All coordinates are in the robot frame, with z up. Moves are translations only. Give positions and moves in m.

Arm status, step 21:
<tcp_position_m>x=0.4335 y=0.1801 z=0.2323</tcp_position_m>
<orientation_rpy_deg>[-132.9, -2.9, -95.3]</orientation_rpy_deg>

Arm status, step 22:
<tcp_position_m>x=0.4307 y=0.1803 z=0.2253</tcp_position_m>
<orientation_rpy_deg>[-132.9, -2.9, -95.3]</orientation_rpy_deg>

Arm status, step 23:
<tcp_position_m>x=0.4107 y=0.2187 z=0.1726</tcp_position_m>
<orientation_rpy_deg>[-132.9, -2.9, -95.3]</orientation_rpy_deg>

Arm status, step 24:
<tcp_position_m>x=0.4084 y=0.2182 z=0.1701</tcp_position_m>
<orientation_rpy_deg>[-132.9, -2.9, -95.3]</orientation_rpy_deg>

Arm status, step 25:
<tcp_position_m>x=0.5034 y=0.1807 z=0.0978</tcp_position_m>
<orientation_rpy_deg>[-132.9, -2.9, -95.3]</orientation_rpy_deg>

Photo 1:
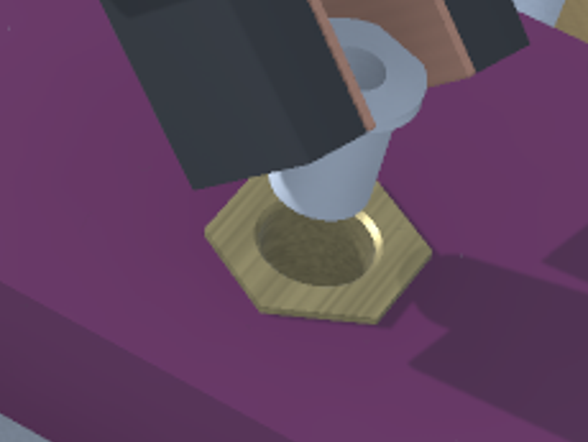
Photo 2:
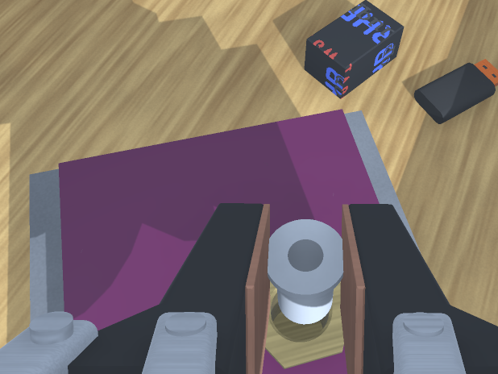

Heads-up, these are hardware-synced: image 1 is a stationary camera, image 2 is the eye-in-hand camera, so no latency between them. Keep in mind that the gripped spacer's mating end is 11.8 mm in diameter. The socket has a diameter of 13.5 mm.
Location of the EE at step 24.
x=0.4084 y=0.2182 z=0.1701
